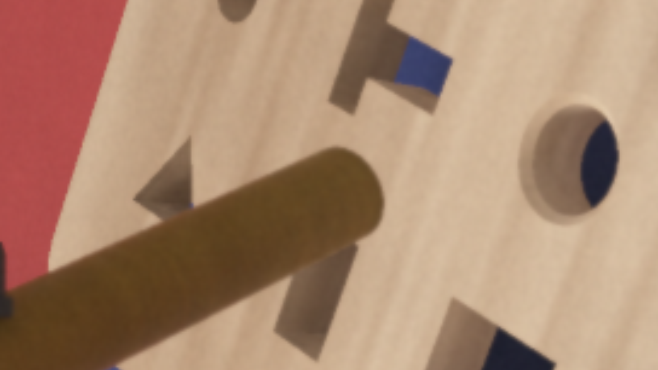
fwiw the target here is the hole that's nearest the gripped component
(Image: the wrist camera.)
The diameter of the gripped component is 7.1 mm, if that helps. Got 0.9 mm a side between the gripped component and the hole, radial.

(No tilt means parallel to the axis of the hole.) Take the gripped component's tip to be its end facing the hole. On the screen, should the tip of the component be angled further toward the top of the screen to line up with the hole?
No
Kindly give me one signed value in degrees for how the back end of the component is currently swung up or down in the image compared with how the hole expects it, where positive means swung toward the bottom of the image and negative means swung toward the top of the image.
+20°
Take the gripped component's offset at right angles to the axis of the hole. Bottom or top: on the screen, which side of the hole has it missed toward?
bottom
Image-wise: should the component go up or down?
Up
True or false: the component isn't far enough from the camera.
False
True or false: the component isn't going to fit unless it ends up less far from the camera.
True
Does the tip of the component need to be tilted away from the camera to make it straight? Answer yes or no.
no
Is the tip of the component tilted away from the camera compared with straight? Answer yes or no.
yes
